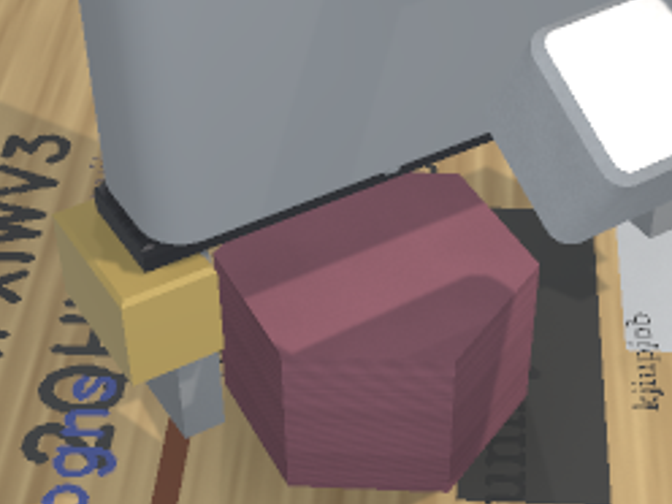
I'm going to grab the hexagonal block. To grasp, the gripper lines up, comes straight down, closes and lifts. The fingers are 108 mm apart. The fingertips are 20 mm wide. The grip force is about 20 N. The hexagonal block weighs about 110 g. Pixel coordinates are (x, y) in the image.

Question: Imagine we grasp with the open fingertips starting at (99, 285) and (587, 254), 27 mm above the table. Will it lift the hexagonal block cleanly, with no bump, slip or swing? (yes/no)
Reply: yes
